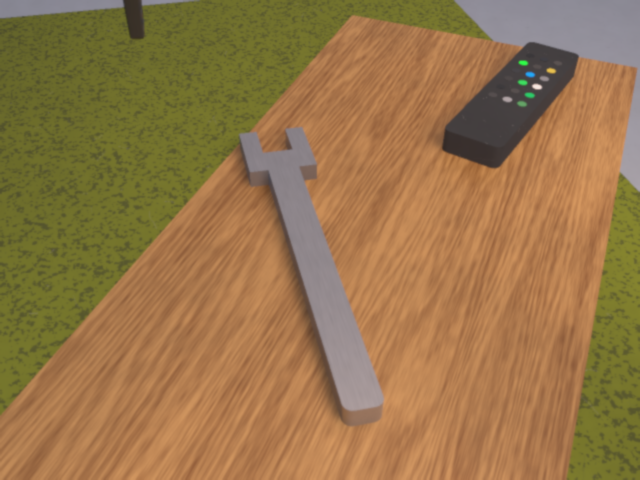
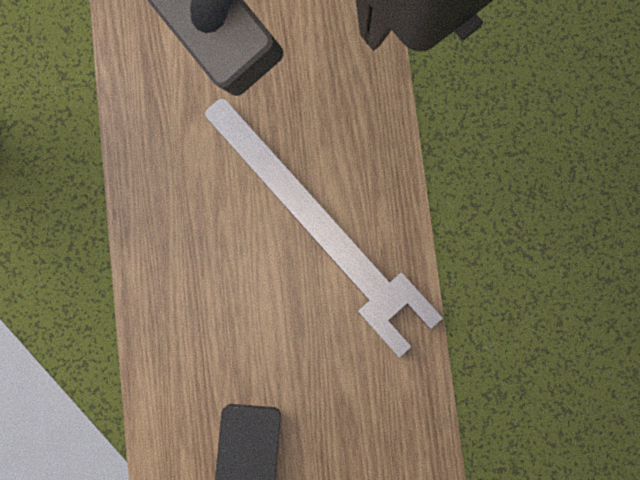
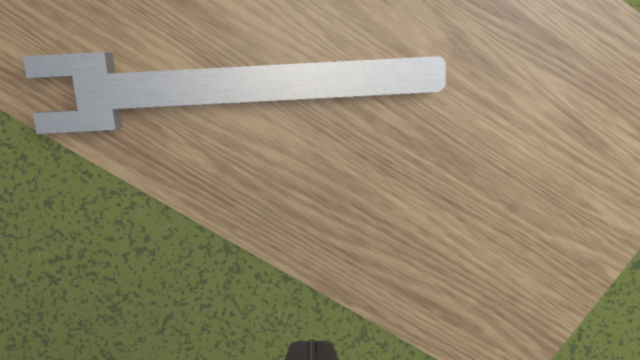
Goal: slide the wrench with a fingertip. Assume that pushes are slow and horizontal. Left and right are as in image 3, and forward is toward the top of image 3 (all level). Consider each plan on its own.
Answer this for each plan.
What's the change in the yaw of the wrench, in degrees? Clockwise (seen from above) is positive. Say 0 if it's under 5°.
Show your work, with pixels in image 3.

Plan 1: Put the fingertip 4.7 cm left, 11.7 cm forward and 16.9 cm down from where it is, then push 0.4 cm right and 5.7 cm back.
Center of mass: (220, 85)
Path: (234, 23) to (243, 117)
Looking along the push, its line passes 1.2 cm left of the center of mass.
Pushing on the left turns it clockwise.
Answer: 15

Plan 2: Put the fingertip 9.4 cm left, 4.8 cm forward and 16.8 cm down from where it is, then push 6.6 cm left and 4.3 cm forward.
Center of mass: (220, 85)
Path: (163, 135) to (51, 66)
Looking along the push, its line passes 4.7 cm left of the center of mass.
Pushing on the left turns it clockwise.
Answer: 14

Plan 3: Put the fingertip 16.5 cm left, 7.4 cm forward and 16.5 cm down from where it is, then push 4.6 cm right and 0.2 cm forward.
Center of mass: (220, 85)
Path: (45, 95) to (120, 91)
The line of the push goes through the center of mass.
That leaves almost no lever to turn it.
Answer: 0

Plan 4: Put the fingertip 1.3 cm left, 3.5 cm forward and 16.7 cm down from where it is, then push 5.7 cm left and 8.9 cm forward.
Center of mass: (220, 85)
Path: (290, 155) to (194, 10)
Looking along the push, its line passes 1.2 cm right of the center of mass.
Pushing on the right turns it counterclockwise.
Answer: -20
